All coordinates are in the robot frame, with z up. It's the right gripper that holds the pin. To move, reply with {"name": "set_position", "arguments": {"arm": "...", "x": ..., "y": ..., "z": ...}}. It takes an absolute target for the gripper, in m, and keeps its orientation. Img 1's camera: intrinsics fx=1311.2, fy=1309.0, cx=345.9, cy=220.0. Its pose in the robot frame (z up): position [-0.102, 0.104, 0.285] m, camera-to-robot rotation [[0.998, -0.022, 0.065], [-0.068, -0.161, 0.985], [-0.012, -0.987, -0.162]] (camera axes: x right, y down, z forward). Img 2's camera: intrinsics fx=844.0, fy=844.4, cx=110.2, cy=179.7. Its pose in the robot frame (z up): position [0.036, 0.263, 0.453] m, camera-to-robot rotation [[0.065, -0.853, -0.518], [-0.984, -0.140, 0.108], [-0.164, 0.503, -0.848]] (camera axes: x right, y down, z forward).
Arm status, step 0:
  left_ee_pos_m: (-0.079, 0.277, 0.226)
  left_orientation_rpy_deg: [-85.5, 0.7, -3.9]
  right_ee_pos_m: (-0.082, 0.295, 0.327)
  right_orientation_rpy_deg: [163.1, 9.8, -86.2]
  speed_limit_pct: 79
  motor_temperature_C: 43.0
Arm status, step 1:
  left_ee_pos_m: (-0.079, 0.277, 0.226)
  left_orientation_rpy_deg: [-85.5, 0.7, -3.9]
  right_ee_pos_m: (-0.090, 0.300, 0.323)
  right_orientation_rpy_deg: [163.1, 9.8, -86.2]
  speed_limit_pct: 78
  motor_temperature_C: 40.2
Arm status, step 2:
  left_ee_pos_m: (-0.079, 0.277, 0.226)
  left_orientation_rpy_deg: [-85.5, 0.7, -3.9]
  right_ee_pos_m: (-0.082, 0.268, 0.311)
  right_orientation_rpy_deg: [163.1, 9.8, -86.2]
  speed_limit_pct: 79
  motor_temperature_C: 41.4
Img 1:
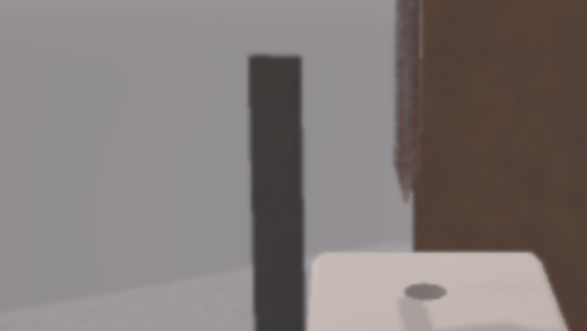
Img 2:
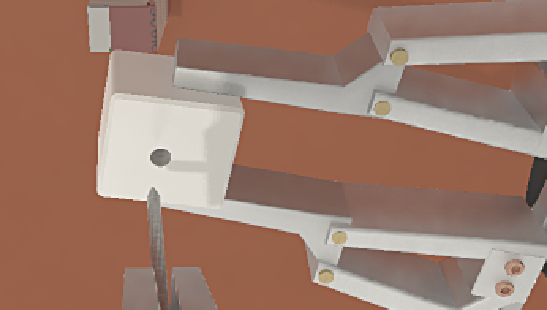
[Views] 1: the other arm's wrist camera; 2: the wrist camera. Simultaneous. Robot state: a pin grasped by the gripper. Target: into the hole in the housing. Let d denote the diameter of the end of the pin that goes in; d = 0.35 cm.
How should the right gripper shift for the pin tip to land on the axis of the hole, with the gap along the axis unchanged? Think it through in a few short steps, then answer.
Now at (-0.082, 0.268, 0.311)
Move by (0.002, -0.003, 0.000)
x: -0.082 + 0.002 = -0.080
y: 0.268 - 0.003 = 0.265
z: 0.311 + 0.000 = 0.311
Answer: {"name": "set_position", "arguments": {"arm": "right", "x": -0.080, "y": 0.265, "z": 0.311}}
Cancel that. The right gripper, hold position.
{"name": "set_position", "arguments": {"arm": "right", "x": -0.082, "y": 0.268, "z": 0.311}}
